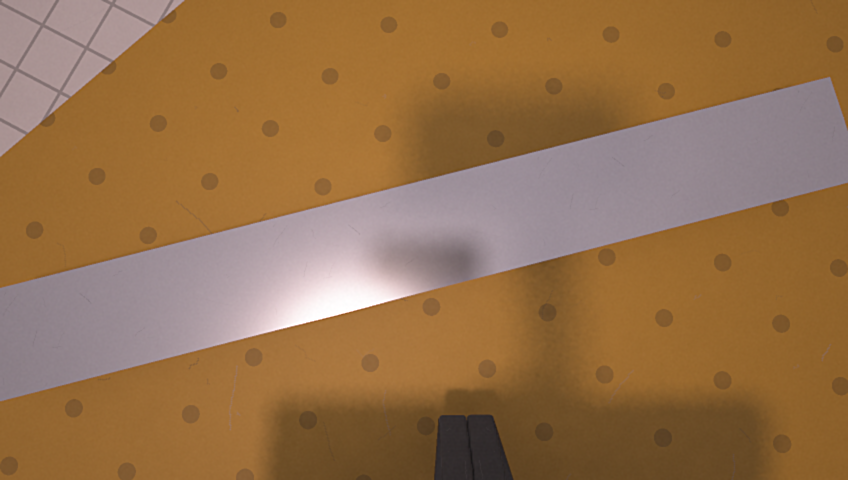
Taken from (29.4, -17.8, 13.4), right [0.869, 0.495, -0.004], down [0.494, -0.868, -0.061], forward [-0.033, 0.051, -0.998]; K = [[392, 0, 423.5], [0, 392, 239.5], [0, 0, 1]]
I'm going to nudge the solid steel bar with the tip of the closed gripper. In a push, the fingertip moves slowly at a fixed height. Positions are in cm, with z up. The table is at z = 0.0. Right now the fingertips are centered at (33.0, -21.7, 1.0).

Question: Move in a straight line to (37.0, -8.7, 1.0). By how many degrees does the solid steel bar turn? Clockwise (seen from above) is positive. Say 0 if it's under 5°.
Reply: -9
